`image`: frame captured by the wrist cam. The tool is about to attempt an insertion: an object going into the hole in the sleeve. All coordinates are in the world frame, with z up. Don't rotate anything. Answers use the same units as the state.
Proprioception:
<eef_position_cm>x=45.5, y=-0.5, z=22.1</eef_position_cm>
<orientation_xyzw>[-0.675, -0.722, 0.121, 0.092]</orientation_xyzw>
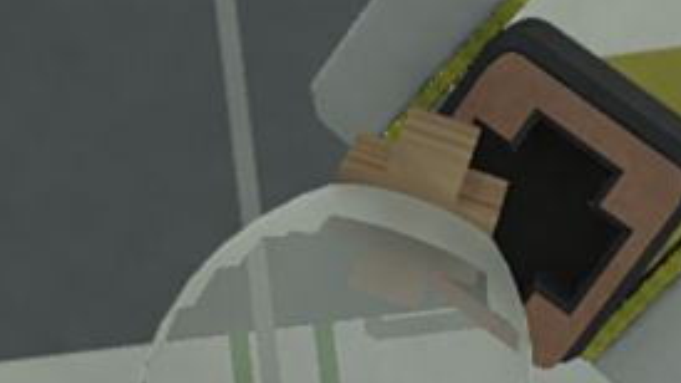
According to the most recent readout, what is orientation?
[-0.675, -0.722, 0.121, 0.092]

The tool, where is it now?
x=45.5, y=-0.5, z=22.1
